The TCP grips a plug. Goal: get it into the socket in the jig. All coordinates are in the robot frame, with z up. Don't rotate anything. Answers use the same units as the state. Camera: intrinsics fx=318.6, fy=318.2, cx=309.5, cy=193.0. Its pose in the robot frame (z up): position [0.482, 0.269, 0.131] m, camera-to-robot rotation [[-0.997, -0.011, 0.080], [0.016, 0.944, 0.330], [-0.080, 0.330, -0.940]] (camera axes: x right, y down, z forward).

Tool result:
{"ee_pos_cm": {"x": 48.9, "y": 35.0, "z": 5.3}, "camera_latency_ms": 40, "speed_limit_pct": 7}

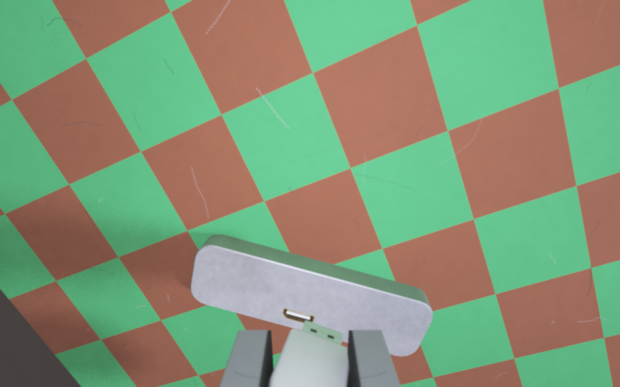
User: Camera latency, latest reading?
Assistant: 40 ms
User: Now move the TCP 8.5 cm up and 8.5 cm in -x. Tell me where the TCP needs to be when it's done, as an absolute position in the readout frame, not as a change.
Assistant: {"x": 40.4, "y": 35.0, "z": 13.8}
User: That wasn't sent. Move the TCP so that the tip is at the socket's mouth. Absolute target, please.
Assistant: {"x": 50.2, "y": 36.8, "z": 2.5}
